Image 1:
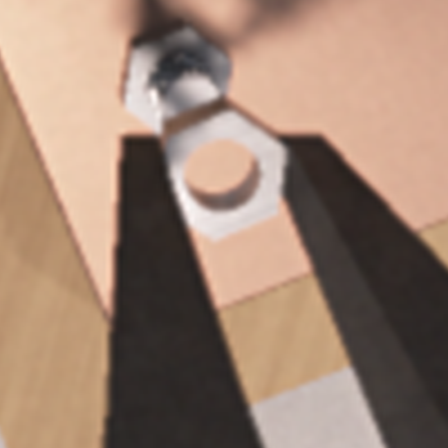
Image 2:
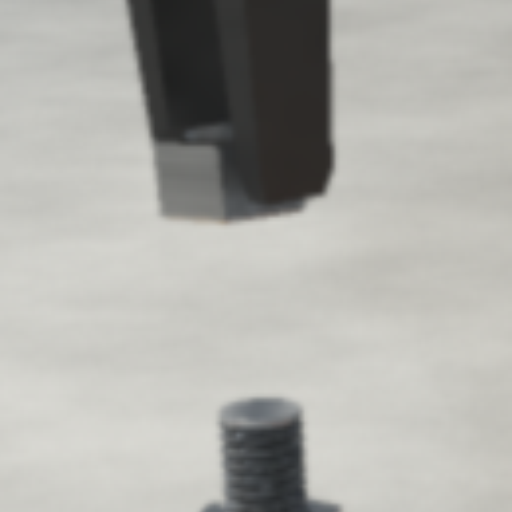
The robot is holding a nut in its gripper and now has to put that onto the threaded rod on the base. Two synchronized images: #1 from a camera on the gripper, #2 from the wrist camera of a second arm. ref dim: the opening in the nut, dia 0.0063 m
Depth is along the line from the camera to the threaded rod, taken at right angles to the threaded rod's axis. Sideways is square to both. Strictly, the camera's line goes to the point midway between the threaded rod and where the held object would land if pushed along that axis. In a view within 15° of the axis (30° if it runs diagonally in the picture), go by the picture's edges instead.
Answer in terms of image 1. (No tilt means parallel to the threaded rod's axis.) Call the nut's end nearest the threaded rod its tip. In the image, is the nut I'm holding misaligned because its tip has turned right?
Yes
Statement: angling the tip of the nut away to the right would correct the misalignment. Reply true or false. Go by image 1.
false
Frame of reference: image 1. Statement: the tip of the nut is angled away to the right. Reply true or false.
true
